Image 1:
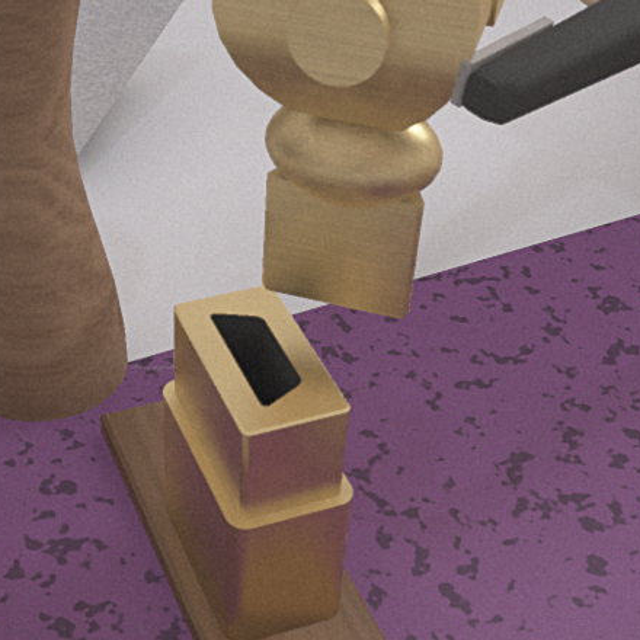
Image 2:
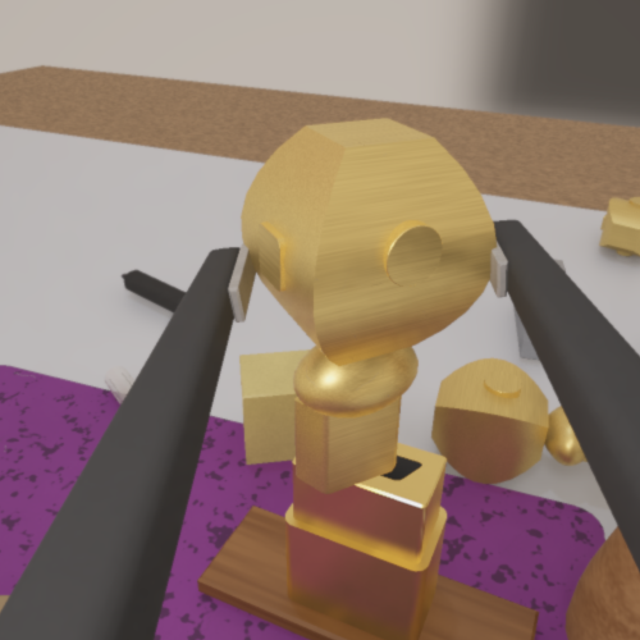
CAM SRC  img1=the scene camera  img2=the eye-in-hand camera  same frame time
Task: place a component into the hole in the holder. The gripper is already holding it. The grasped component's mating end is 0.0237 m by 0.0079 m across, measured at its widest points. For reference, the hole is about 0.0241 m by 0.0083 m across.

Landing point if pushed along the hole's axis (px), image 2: [351, 499]
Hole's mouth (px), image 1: [258, 353]
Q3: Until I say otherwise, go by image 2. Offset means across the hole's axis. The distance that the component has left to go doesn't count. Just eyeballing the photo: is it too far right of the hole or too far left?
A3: It's too far left.
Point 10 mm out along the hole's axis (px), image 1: [260, 304]
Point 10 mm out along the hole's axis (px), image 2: [372, 426]
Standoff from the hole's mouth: 8.5 mm
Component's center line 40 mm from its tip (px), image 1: [361, 57]
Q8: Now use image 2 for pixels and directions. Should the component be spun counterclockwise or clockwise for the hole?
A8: Clockwise
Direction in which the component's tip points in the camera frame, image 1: [-0.03, 0.72, 0.69]
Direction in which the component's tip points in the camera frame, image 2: [-0.03, 0.87, 0.49]
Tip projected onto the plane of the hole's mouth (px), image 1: [335, 332]
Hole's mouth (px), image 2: [370, 459]
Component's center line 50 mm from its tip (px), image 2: [362, 260]
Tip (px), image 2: [352, 471]
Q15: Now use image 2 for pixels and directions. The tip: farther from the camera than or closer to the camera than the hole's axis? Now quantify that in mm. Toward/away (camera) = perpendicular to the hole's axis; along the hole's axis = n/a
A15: Closer, 13.2 mm
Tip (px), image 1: [339, 290]
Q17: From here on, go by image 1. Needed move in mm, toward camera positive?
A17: 6.7 mm
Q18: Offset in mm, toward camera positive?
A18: -6.7 mm
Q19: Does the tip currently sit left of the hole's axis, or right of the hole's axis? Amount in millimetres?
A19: Right, 12.0 mm
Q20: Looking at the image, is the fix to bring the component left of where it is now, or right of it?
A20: The fix is to bring it left.
